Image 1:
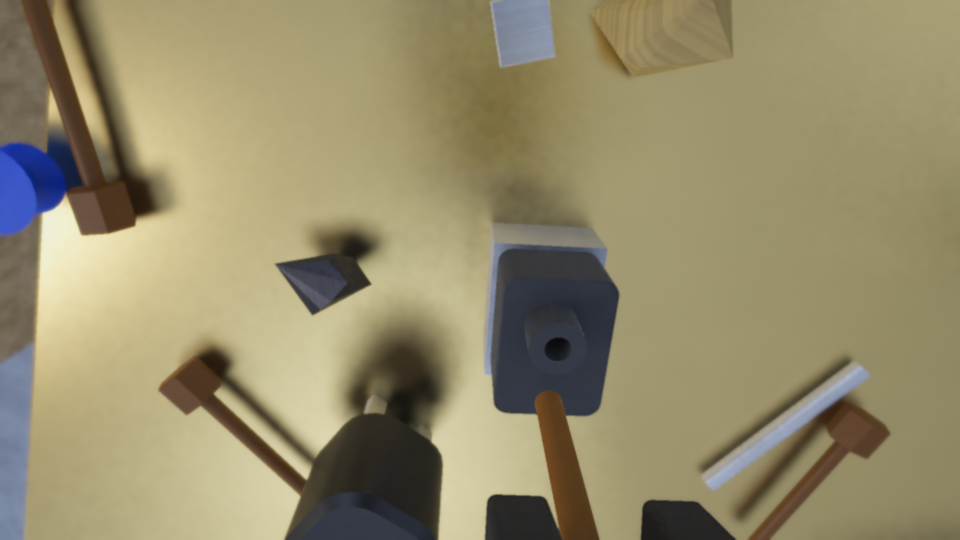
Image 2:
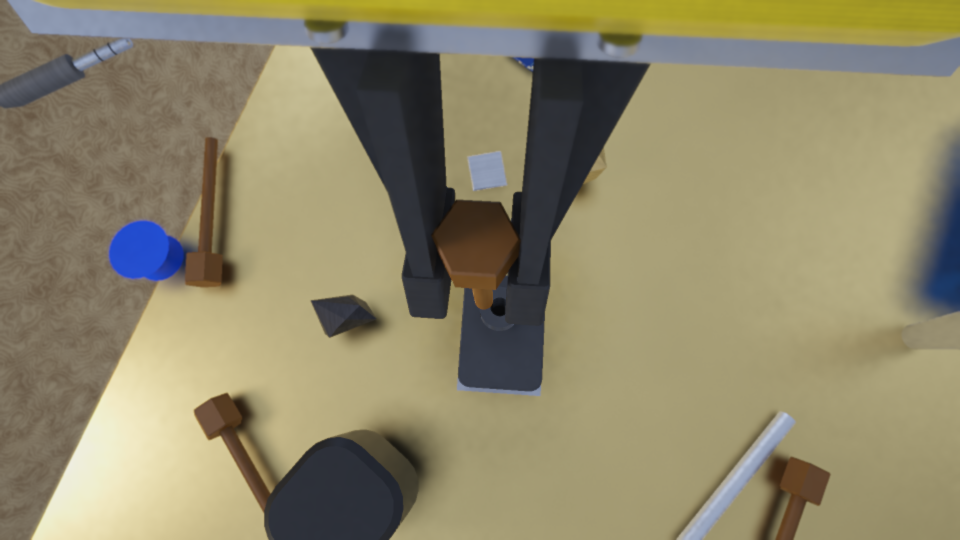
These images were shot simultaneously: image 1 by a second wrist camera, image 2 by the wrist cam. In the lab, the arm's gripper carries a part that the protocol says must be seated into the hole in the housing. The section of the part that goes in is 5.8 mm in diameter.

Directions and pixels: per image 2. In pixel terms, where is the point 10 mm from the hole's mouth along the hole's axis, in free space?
x=500, y=302
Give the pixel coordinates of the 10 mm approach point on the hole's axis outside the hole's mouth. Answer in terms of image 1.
x=564, y=371
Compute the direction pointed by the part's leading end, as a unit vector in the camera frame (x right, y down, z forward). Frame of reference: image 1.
[-0.02, -0.37, 0.93]
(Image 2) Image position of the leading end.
x=483, y=300
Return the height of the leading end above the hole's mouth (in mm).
20.3 mm
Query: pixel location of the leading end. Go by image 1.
x=548, y=402
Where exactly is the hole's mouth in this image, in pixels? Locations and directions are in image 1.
x=557, y=349
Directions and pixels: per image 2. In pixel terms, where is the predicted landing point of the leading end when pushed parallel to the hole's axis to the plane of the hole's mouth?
x=485, y=309
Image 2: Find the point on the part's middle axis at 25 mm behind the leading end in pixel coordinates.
x=482, y=285
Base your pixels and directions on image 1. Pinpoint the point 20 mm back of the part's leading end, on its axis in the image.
x=563, y=468
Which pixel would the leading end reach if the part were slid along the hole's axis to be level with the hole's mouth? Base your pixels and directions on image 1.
x=536, y=353
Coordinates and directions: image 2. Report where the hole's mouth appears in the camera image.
x=499, y=306
